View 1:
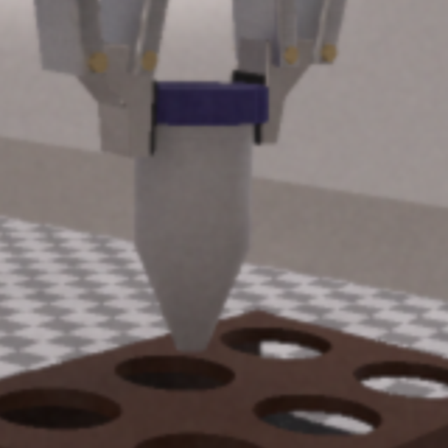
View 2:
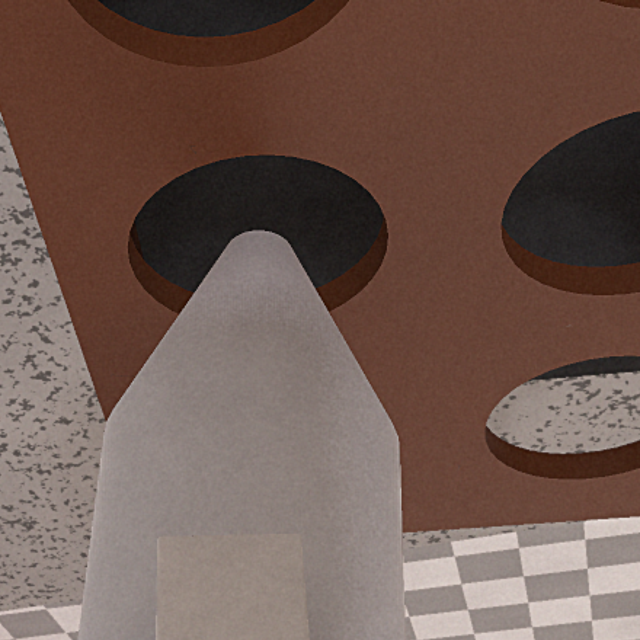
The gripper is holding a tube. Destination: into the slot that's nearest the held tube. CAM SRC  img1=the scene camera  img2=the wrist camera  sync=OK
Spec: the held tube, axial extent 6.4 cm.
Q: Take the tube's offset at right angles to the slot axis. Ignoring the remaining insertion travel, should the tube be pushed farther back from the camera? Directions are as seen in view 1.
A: No.
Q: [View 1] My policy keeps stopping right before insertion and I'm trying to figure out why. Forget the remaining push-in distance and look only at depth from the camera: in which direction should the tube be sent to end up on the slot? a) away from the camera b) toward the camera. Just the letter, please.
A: b
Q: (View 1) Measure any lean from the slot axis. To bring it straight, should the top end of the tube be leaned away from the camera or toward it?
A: Lean it 3 degrees toward the camera.
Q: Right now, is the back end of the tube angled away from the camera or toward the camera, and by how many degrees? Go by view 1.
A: Away from the camera, 3 degrees
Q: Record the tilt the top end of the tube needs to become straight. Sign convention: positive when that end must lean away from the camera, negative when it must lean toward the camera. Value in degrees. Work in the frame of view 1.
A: -3°
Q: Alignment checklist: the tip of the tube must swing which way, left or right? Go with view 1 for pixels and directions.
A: left
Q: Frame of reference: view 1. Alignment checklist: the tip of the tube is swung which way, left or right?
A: right
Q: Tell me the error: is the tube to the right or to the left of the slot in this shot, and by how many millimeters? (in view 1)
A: To the right, 3.5 millimeters
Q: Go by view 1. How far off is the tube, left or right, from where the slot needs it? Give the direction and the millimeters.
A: 3.5 mm right
